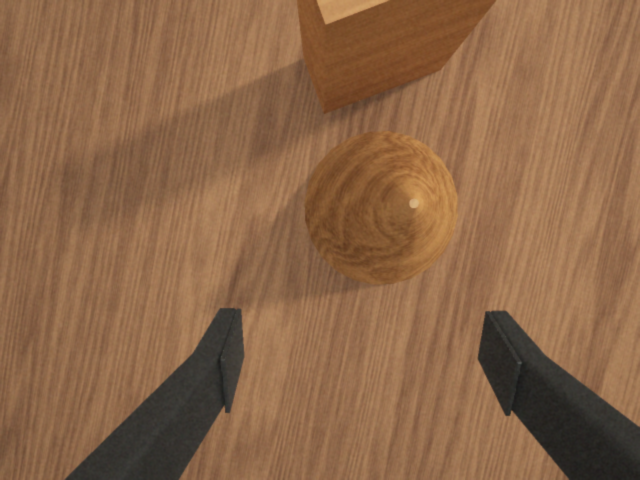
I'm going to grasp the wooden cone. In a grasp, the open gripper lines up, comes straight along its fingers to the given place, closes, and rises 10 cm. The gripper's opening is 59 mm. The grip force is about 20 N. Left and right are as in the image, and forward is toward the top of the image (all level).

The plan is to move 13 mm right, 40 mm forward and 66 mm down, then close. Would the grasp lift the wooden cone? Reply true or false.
true

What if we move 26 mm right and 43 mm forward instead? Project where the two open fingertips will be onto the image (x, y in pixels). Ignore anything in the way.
(348, 158) and (591, 160)

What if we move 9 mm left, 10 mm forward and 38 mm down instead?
(236, 275) and (415, 276)

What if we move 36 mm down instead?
(262, 305) and (443, 306)

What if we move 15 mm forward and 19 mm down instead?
(254, 264) and (459, 266)

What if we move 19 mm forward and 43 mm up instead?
(193, 279) and (580, 282)

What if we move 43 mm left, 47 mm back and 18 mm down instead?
(109, 475) and (311, 477)

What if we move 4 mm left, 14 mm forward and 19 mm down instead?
(240, 269) and (444, 271)

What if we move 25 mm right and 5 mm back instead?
(343, 351) and (581, 354)
